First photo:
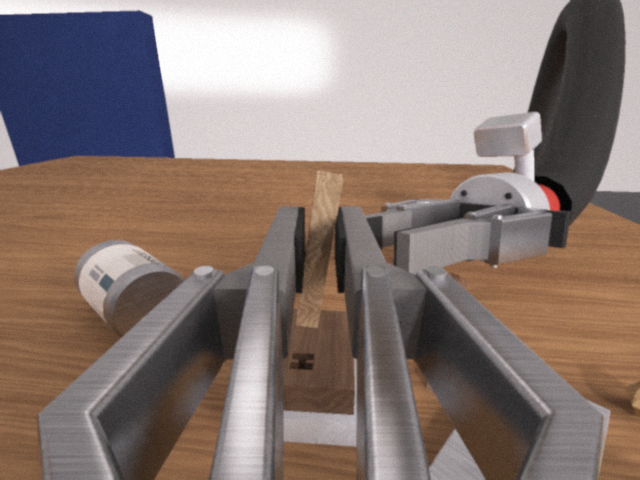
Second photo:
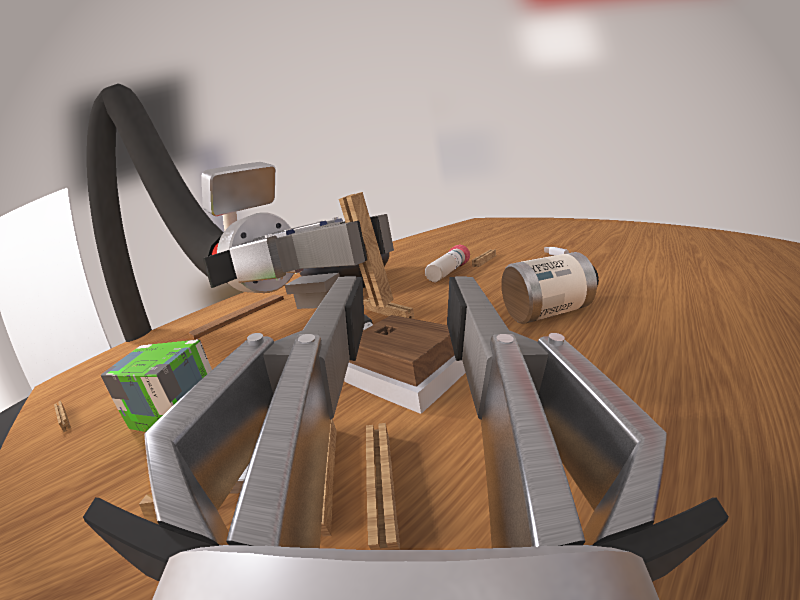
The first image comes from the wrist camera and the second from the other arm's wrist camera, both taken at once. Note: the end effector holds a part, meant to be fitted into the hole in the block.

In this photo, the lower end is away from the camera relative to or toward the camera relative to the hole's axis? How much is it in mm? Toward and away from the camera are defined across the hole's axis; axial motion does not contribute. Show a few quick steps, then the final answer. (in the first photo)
The first photo: lower end at (307, 319), hole at (301, 360)
The second photo: lower end at (382, 302), hole at (386, 329)
Let g be the gap along the axis, d the offset away from the first photo's camera, and s the offset to the right in the first photo
s ≈ 2.7 mm
In the first photo it looks 17.1 mm out along the axis: 0.74 g + 0.67 d - 0.01 s = 17.1
In the second photo it looks 16.4 mm out along the axis: 0.92 g - 0.26 d - 0.3 s = 16.4
Solving: g = 19.8 mm, d = 3.7 mm
Answer: away, 3.7 mm
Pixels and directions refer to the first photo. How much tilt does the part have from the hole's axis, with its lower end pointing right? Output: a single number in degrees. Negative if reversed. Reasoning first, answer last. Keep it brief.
Lower end at (307, 319)
50 mm back along its center line: (323, 216)
If it were straight, that would be at (305, 214)
The difference has a component of 17.5 px right
At about 2.52 px/mm, that's 17.5 / 2.52 = 6.9 mm
Its rear end leans asin(6.9 / 50) = 8° that way, so its lower end points left
Answer: -8
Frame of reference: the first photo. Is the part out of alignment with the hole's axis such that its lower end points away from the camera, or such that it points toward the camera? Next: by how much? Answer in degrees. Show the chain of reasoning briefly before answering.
Lower end at (307, 319)
50 mm back along its center line: (323, 216)
If it were straight, that would be at (305, 214)
The difference has a component of 0.9 px toward the camera
At about 0.79 px/mm, that's 0.9 / 0.79 = 1.1 mm
Its rear end leans asin(1.1 / 50) = 1° that way, so its lower end points away from the camera
Answer: away, 1°
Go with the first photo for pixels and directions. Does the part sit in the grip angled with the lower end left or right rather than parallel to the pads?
left
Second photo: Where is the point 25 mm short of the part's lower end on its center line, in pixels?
(371, 264)
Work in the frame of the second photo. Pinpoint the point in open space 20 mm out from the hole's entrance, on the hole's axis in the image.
(380, 300)
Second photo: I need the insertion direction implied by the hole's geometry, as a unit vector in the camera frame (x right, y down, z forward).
[0.15, 0.93, 0.35]
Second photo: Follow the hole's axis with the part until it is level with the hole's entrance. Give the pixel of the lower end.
(388, 332)
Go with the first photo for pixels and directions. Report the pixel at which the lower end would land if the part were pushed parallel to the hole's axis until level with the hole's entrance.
(307, 354)
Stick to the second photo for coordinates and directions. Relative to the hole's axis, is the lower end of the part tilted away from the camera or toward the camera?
away
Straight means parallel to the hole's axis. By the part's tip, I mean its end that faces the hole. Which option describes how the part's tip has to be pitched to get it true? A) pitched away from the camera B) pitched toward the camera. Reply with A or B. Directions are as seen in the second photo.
B
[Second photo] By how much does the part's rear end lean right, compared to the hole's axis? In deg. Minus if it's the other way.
-6
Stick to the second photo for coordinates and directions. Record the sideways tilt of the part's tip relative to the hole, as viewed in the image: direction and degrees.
Right, 6°
